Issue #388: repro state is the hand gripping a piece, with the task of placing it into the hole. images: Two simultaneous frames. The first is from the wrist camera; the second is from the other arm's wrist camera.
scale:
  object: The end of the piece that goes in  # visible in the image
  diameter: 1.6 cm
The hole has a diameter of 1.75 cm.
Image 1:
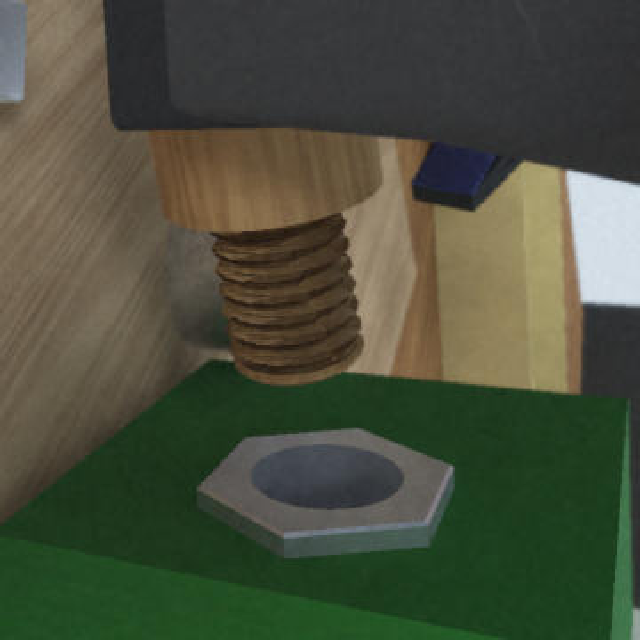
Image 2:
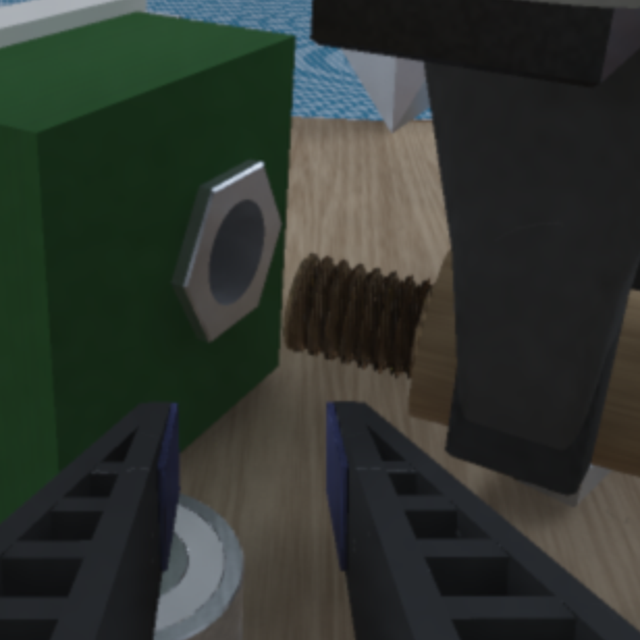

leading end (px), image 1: (298, 355)
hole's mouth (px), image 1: (325, 474)
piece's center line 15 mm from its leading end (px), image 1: (278, 237)
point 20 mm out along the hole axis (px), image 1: (317, 306)
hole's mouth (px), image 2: (237, 252)
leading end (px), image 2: (298, 300)
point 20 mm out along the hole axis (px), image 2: (351, 283)
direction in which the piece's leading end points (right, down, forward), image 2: [-0.93, -0.23, 0.29]
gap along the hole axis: 12.9 mm
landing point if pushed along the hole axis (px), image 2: (227, 280)
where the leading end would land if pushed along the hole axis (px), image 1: (303, 460)

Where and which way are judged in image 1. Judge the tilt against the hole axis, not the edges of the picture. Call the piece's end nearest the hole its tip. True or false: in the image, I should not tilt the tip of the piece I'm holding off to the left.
False

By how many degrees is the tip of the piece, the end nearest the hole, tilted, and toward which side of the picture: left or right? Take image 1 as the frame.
5.9° to the right

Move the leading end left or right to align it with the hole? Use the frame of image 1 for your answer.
right

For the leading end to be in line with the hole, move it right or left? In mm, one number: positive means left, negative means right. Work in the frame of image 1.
-2.5

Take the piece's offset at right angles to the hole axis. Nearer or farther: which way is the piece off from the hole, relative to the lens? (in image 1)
Farther

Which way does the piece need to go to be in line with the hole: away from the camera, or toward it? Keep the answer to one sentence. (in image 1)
It needs to go toward the camera.

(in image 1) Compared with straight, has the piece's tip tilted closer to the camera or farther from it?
Farther from the camera.

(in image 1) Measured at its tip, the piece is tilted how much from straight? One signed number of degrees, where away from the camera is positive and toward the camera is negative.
+8.4°

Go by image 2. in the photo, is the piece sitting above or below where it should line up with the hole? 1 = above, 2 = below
2

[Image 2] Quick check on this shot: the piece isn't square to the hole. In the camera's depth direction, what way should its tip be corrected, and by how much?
Away from the camera, 10.1°

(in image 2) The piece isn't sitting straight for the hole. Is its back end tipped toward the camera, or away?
Away

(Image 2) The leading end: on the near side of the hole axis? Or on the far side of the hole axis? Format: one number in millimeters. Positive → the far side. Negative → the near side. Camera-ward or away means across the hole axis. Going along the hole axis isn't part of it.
-1.0

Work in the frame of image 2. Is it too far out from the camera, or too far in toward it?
Too far in toward the camera, 1.0 mm.
